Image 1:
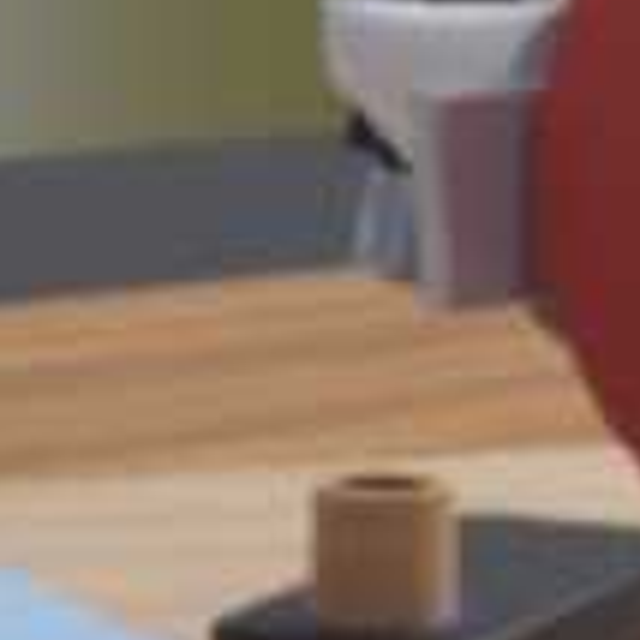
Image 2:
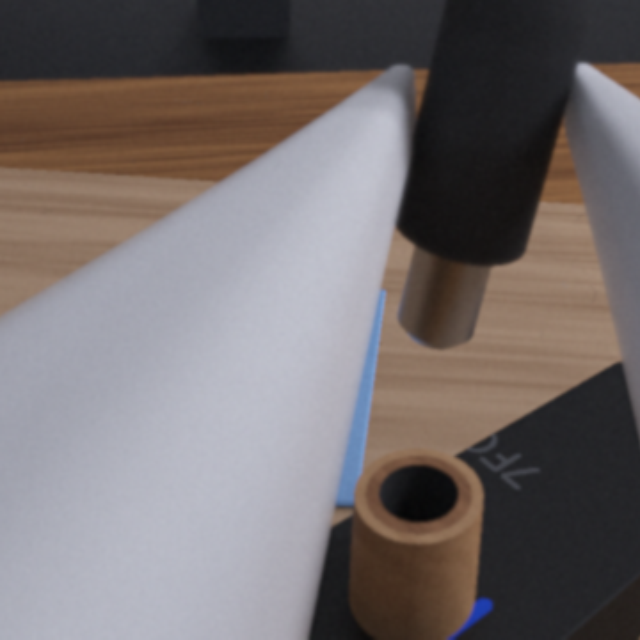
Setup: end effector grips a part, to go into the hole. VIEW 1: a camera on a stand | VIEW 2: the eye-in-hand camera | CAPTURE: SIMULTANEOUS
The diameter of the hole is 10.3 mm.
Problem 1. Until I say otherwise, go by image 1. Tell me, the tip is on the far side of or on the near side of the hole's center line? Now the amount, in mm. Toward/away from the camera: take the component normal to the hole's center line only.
0 mm
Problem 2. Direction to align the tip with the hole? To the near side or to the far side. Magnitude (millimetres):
0 mm
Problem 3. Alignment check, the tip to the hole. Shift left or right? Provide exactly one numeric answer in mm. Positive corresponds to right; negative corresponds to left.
-1
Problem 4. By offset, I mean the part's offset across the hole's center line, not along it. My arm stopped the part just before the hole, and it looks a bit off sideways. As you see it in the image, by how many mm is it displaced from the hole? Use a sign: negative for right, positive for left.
-1 mm
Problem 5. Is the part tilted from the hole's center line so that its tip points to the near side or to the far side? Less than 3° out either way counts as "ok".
near side
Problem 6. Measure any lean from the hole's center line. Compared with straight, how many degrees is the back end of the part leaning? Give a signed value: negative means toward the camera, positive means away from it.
+4°
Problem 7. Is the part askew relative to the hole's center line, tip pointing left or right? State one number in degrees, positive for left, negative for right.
9
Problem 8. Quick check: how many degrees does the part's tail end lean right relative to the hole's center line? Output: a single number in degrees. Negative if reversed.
9
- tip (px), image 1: (394,281)
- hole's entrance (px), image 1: (383,483)
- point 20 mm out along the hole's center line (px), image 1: (388,308)
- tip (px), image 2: (433,332)
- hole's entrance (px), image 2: (419,492)
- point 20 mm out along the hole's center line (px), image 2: (428,352)
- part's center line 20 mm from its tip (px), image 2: (472,184)
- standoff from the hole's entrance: 23 mm
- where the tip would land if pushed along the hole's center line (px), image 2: (421,496)
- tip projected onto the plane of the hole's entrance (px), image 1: (389,484)
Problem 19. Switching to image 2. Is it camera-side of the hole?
Yes.
